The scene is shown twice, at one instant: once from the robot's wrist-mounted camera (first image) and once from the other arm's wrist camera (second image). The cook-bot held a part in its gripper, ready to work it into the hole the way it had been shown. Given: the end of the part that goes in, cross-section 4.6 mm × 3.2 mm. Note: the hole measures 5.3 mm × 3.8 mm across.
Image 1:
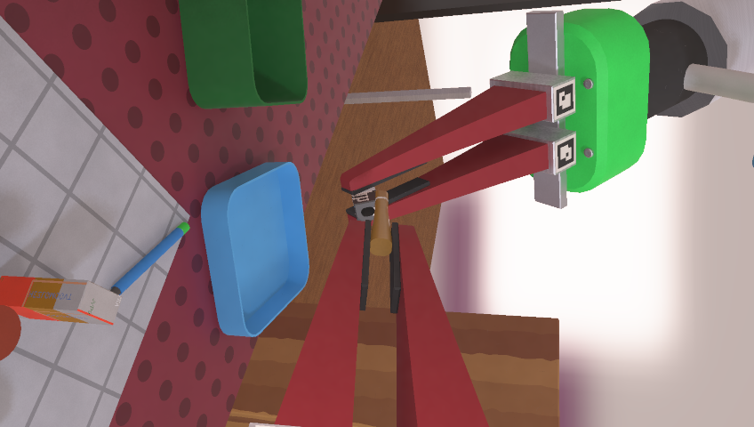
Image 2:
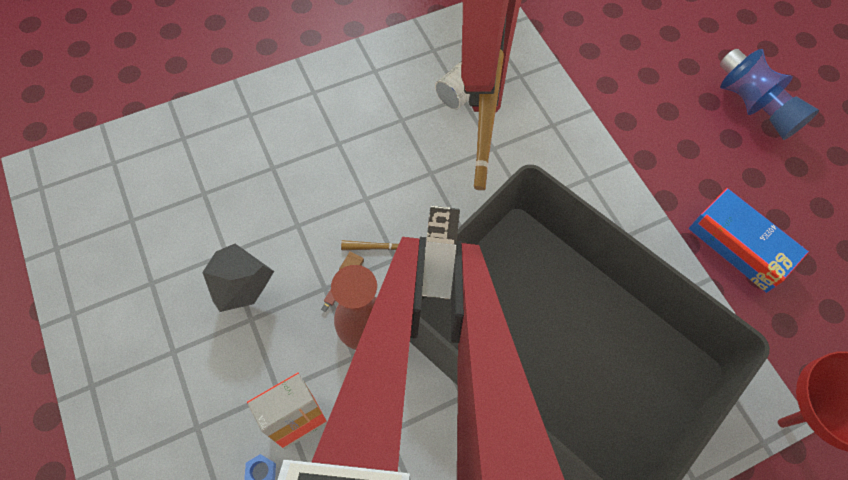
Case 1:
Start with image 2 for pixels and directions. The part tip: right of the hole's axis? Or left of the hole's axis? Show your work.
Tip at [479, 188], hole at [444, 208]
Gap along the axis ≈ 6.0 mm
Pushed straight in, it lands at [477, 210]
Its miss has a component of 32.6 px right
Scale that way ≈ 3.62 px/mm
Offset = 32.6 / 3.62 = 9.0 mm
So: Right
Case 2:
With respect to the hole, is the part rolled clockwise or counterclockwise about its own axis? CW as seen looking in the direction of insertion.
Clockwise
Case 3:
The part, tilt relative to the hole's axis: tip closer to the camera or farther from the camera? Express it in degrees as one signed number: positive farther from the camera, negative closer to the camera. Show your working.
Tip at [479, 188]
20 mm back along its center line: [486, 119]
If it were straight, that would be at [487, 116]
The difference has a component of 2.5 px farther from the camera
At about 0.91 px/mm, that's 2.5 / 0.91 = 2.7 mm
Its tail end leans asin(2.7 / 20) = 8° that way, so its tip points closer to the camera
So: -8
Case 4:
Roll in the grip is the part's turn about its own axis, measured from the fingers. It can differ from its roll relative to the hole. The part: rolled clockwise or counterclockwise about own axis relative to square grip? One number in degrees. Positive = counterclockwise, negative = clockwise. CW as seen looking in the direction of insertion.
0
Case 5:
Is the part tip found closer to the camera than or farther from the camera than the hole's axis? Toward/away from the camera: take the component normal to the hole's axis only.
Closer
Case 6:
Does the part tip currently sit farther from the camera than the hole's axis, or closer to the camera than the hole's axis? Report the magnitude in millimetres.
Closer, 5.3 mm
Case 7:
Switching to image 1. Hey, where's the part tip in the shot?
[381, 194]
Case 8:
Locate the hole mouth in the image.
[368, 211]
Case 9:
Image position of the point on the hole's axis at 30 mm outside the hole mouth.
[377, 248]
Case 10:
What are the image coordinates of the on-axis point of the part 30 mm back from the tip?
[381, 232]
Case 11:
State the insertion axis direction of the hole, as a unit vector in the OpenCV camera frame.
[-0.12, -0.41, 0.90]
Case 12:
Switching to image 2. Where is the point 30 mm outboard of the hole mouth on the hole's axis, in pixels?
[456, 104]
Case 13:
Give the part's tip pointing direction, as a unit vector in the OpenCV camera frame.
[-0.11, 0.98, -0.19]
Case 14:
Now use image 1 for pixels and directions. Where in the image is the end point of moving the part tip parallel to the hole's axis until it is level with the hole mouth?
[379, 188]
